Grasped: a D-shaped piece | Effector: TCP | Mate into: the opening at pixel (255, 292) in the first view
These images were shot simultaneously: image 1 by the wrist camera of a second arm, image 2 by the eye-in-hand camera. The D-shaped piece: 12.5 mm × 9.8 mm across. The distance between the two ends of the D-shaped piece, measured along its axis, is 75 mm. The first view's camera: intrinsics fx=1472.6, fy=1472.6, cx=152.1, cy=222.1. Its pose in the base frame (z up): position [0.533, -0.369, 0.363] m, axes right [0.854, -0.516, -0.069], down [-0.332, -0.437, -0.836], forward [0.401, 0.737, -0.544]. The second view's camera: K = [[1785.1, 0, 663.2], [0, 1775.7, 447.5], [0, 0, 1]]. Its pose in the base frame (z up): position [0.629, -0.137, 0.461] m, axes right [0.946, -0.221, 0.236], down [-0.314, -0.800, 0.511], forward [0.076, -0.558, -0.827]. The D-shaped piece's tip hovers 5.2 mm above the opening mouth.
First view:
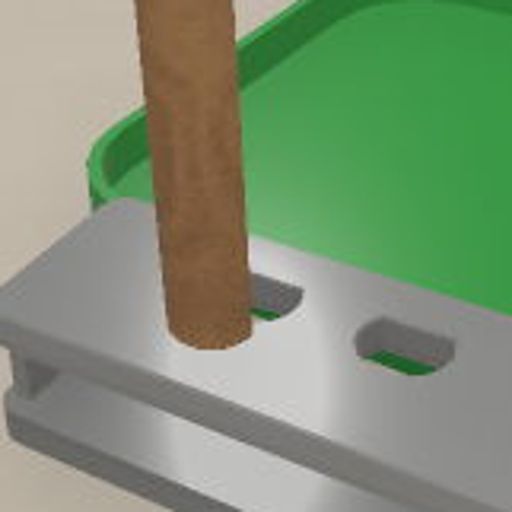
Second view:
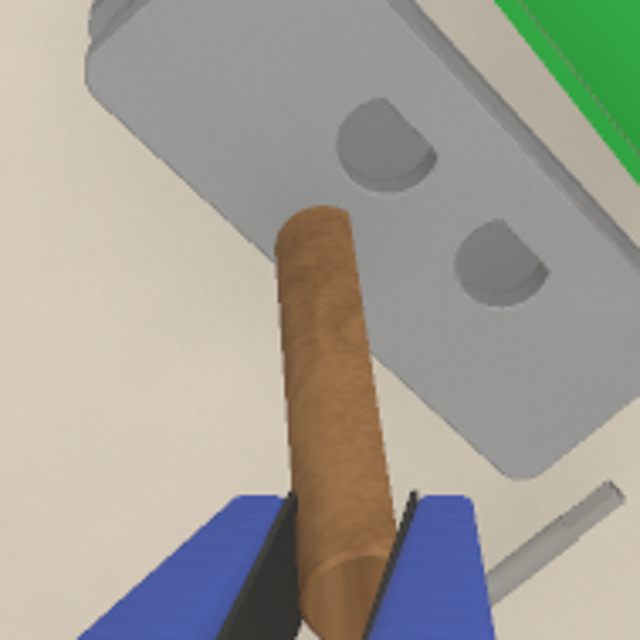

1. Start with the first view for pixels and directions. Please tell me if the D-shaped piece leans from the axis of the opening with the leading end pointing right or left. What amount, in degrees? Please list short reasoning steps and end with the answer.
Leading end at (214, 322)
30 mm back along its center line: (199, 130)
If it were straight, that would be at (202, 124)
The difference has a component of 3.4 px left
At about 8.28 px/mm, that's 3.4 / 8.28 = 0.4 mm
Its back end leans asin(0.4 / 30) = 1° that way, so its leading end points right
Answer: right, 1°
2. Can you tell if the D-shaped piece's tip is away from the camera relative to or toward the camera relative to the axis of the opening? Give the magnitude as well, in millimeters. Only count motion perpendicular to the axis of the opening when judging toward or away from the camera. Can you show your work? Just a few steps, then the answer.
The first view: leading end at (214, 322), opening at (255, 292)
The second view: leading end at (323, 247), opening at (388, 148)
Let g be the gap along the axis, d the offset away from the first view's camera, and s the offset to the right in the first view
s ≈ -5.8 mm
In the first view it looks -3.7 mm out along the axis: 0.81 g + 0.59 d + 0.01 s = -3.7
In the second view it looks 10.1 mm out along the axis: 0.38 g - 0.8 d + 0.46 s = 10.1
Solving: g = 5.3 mm, d = -13.4 mm
Answer: toward, 13.4 mm
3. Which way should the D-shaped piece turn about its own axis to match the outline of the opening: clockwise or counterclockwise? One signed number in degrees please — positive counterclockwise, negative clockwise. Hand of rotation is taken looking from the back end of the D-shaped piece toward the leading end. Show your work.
Across its leading end, its midline runs from (183, 330) to (244, 314)
Matched to the opening, that would run from (196, 341) to (231, 304)
So it's rolled about 38° clockwise
Answer: 38
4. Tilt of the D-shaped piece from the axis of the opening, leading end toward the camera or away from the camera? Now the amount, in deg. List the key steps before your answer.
Leading end at (214, 322)
30 mm back along its center line: (199, 130)
If it were straight, that would be at (202, 124)
The difference has a component of 5.5 px toward the camera
At about 4.08 px/mm, that's 5.5 / 4.08 = 1.3 mm
Its back end leans asin(1.3 / 30) = 2° that way, so its leading end points away from the camera
Answer: away, 2°
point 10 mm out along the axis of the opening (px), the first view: (252, 234)
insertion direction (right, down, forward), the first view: [0.07, 0.84, 0.54]
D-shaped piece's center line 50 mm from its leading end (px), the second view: (349, 458)
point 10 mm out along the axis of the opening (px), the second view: (397, 177)
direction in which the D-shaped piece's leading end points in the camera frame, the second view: [-0.21, -0.55, 0.81]
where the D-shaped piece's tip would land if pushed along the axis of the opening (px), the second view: (320, 231)
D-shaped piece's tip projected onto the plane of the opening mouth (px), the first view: (215, 353)
